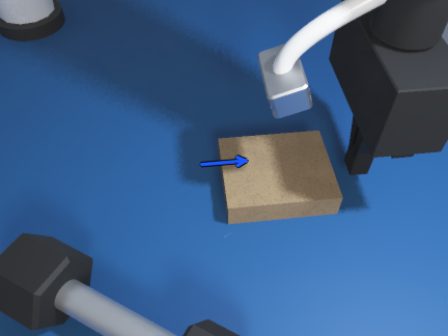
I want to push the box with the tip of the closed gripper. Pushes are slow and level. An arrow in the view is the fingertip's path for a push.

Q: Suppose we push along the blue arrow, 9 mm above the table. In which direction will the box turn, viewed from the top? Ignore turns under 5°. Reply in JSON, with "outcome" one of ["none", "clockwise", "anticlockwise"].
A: {"outcome": "clockwise"}
